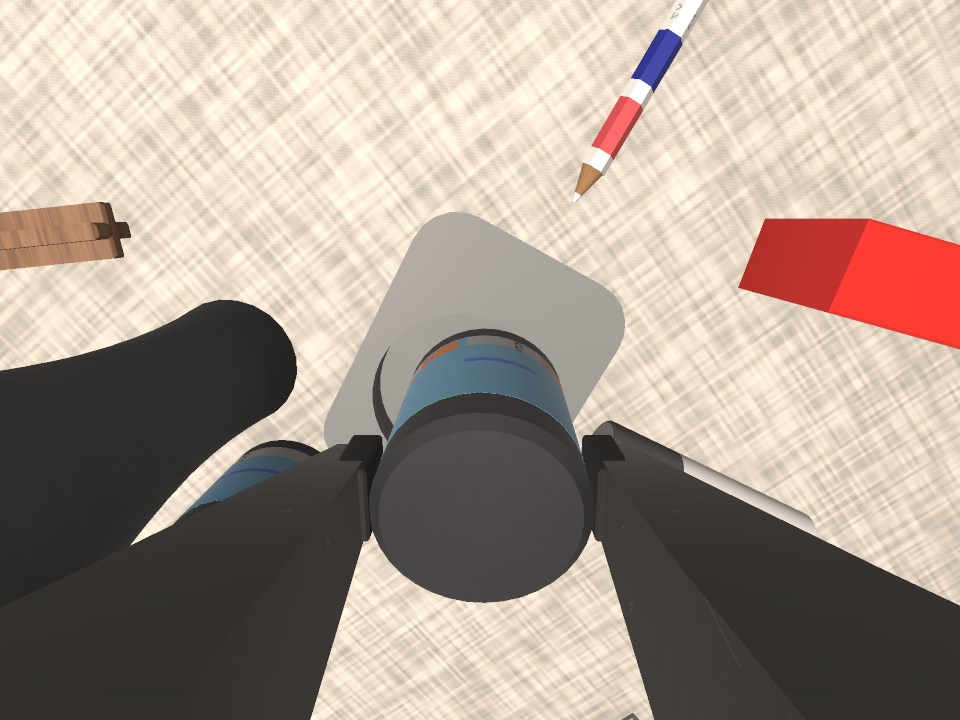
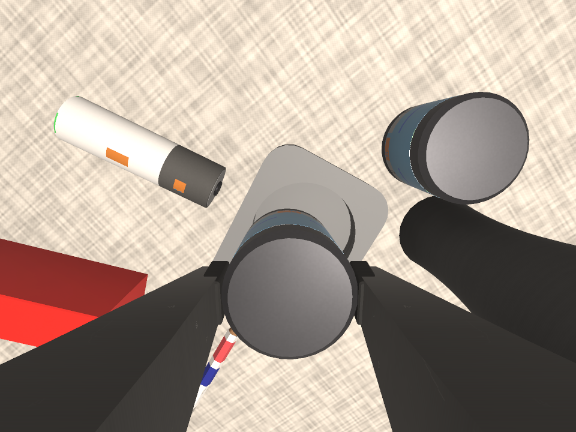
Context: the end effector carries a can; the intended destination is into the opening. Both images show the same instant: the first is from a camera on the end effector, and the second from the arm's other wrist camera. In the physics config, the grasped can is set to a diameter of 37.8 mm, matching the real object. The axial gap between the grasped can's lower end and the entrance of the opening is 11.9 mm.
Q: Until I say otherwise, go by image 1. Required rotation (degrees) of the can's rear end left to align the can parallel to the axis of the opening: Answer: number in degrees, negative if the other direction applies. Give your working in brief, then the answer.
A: Leading end at (485, 398)
30 mm back along its center line: (483, 461)
If it were straight, that would be at (486, 448)
The difference has a component of 2.4 px left
At about 5.09 px/mm, that's 2.4 / 5.09 = 0.5 mm
Its rear end leans asin(0.5 / 30) = 1° that way, so its leading end points right
=> -1
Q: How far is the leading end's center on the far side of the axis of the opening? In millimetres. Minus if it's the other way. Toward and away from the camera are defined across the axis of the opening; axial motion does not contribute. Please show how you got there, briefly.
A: Image 1: leading end at (485, 398), opening at (458, 399)
Image 2: leading end at (287, 252), opening at (303, 234)
Let g be the gap along the axis, d the offset away from image 1's camera, and s the offset to the right in image 1
s ≈ 6.9 mm
In image 1 it looks -1.1 mm out along the axis: 0.33 g + 0.94 d - 0.07 s = -1.1
In image 2 it looks 6.6 mm out along the axis: 0.3 g - 0.93 d - 0.2 s = 6.6
Solving: g = 11.8 mm, d = -4.8 mm
=> -4.8
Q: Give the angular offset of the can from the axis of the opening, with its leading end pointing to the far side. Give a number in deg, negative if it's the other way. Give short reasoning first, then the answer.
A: If it were straight, the can would be seen about 19° from end-on
It's seen about 24° from end-on
Its rear end leans 24 - 19 = 5° to the far side, so its leading end points to the near side
=> -5
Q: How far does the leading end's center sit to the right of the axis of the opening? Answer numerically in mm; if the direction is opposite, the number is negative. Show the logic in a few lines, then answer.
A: Leading end at (485, 398), opening at (458, 399)
Gap along the axis ≈ 11.9 mm
Pushed straight in, it lands at (485, 384)
Its miss has a component of 25.5 px right
Scale that way ≈ 3.68 px/mm
Offset = 25.5 / 3.68 = 6.9 mm
=> 6.9
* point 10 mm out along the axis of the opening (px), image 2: (304, 241)
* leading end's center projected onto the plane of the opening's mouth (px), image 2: (287, 243)
